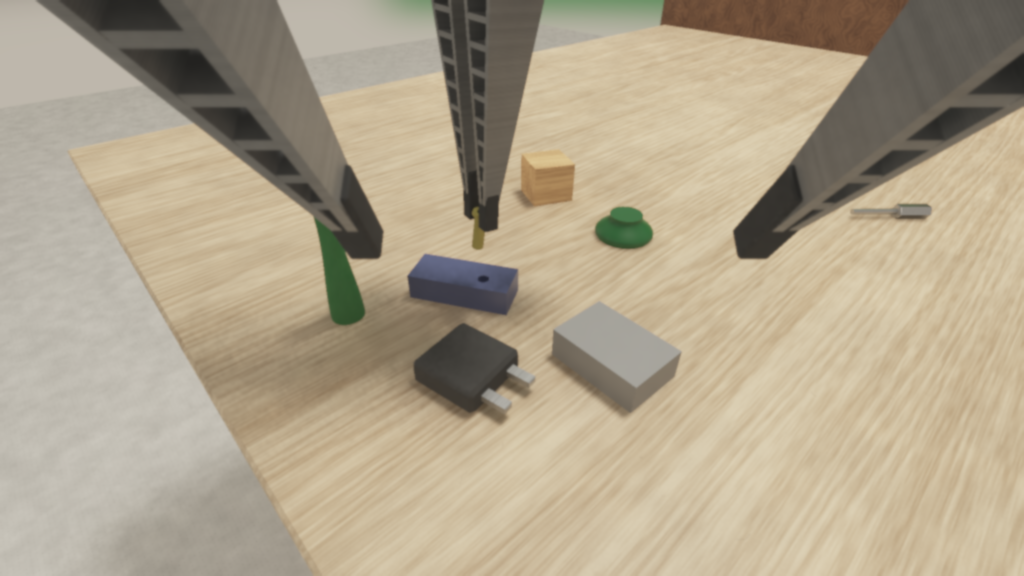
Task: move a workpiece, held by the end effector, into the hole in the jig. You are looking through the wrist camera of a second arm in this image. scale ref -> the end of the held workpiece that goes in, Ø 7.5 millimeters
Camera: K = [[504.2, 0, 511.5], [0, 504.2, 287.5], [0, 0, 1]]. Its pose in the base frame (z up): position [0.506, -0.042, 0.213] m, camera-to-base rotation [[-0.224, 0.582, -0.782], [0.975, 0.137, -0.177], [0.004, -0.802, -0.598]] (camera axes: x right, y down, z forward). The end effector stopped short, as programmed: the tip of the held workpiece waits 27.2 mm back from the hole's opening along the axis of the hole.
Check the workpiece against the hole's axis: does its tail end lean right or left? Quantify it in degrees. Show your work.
Lower end at (477, 246)
10 mm back along its center line: (478, 233)
If it were straight, that would be at (476, 232)
The difference has a component of 2.0 px right
At about 1.64 px/mm, that's 2.0 / 1.64 = 1.2 mm
Its tail end leans asin(1.2 / 10) = 7° that way, so its lower end points left
Answer: 7° right

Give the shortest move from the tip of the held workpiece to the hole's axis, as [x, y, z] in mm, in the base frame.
[-3.7, 1.8, 0.0]

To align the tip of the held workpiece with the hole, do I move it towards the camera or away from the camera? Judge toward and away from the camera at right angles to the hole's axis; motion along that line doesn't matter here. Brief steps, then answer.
Lower end at (477, 246), hole at (483, 278)
Gap along the axis ≈ 27.2 mm
Pushed straight in, it lands at (479, 281)
Its miss has a component of 2.7 px towards the camera
Scale that way ≈ 0.89 px/mm
Offset = 2.7 / 0.89 = 3.0 mm
Answer: Away

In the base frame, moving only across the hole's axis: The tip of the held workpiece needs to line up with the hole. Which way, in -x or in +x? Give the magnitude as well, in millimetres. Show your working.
Move right ≈ 2.8 mm, along [-0.29, 0.96, 0.00]
Move away from the camera ≈ 3.0 mm, along [-0.96, -0.29, 0.00]
x: 2.8 × -0.29 + 3.0 × -0.96 = -3.7 mm
Answer: 3.7 mm -x

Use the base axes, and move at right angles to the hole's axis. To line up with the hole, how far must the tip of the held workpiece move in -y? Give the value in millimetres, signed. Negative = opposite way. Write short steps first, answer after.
Move right ≈ 2.8 mm, along [-0.29, 0.96, 0.00]
Move away from the camera ≈ 3.0 mm, along [-0.96, -0.29, 0.00]
y: 2.8 × 0.96 + 3.0 × -0.29 = 1.8 mm
Answer: -1.8

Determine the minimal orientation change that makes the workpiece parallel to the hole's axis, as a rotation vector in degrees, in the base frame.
[8, -4, 0]
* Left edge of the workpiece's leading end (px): (471, 245)
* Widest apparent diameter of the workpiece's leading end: 12 px
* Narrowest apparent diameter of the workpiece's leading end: 7 px
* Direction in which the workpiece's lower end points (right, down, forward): [-0.13, 0.73, 0.67]
